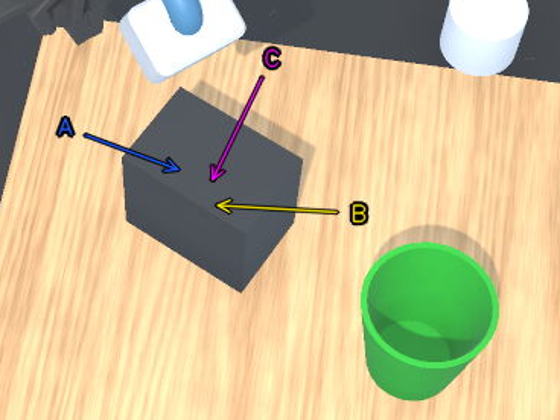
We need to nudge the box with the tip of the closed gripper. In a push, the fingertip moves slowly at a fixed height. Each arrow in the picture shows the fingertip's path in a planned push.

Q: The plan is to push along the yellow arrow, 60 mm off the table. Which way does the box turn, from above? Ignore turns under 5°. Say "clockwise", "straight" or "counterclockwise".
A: clockwise
